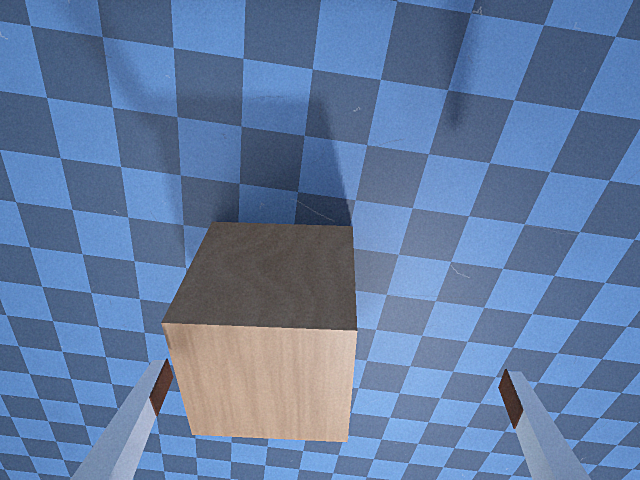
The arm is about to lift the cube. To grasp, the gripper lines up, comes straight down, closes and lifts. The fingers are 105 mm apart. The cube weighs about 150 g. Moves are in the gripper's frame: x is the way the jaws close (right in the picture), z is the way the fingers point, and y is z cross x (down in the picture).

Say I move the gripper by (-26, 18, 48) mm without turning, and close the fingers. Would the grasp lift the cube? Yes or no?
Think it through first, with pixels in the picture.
Open fingertips: (159, 305) and (396, 311)
Their height above the table: 21 mm
Way in: clear.
The fingers overlap it by 42 mm from their tips.
Width at the pads: 61 mm
Once gripped, the pads press on it head-on.
Weight: about 150 g
Center of mass: (276, 325), 1 mm horizontally from the middle of where it's gripped
The pads can hold that.
Answer: Yes
